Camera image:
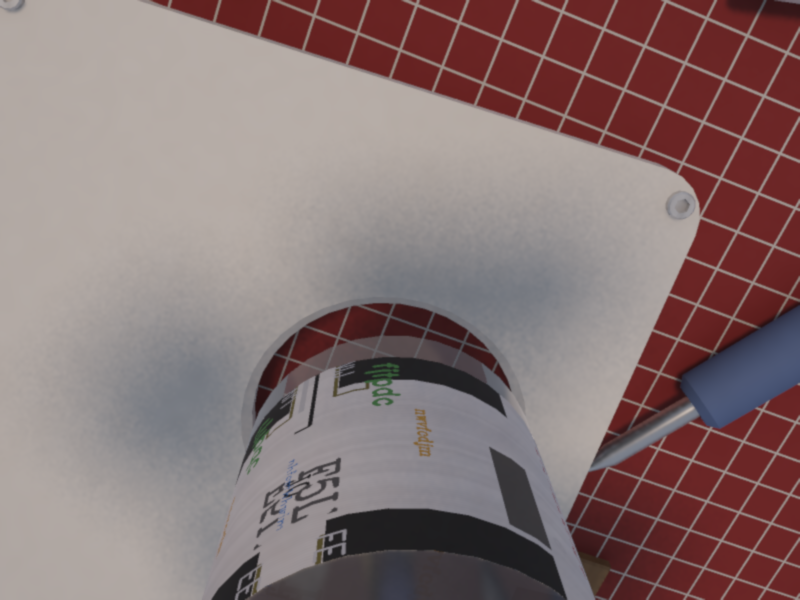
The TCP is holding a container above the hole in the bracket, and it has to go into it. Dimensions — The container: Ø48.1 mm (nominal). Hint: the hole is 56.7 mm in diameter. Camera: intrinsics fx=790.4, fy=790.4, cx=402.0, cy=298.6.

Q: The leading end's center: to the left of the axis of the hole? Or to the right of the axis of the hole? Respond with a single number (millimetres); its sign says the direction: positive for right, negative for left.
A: 1.6
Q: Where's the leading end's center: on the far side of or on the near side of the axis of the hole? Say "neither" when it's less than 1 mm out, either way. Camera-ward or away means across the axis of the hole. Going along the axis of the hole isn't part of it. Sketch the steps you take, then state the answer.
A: Leading end at (391, 461), hole at (383, 430)
Gap along the axis ≈ 31.1 mm
Pushed straight in, it lands at (393, 380)
Its miss has a component of 50.8 px to the near side
Scale that way ≈ 4.24 px/mm
Offset = 50.8 / 4.24 = 12.0 mm
So: Near side
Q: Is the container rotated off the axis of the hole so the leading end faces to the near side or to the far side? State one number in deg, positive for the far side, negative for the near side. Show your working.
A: If it were straight, the container would be seen about 32° from end-on
It's seen about 31° from end-on
Its rear end leans 32 - 31 = 1° to the near side, so its leading end points to the far side
So: 1
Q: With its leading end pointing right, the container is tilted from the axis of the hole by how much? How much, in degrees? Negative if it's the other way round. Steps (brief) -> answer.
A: Leading end at (391, 461)
30 mm back along its center line: (395, 579)
If it were straight, that would be at (388, 582)
The difference has a component of 7.6 px right
At about 7.42 px/mm, that's 7.6 / 7.42 = 1.0 mm
Its rear end leans asin(1.0 / 30) = 2° that way, so its leading end points left
So: -2
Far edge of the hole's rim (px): (380, 540)
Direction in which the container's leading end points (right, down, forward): [-0.03, -0.34, 0.94]
